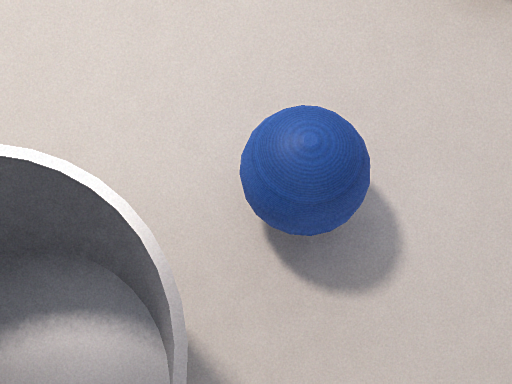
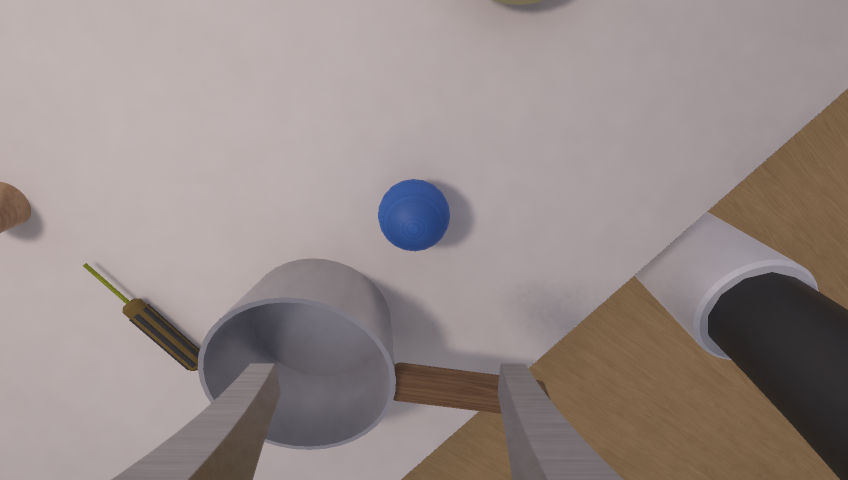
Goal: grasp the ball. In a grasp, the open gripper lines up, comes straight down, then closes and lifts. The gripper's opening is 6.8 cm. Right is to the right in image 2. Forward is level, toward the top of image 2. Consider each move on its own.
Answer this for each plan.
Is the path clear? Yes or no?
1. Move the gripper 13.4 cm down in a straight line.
Yes
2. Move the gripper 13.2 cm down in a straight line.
Yes
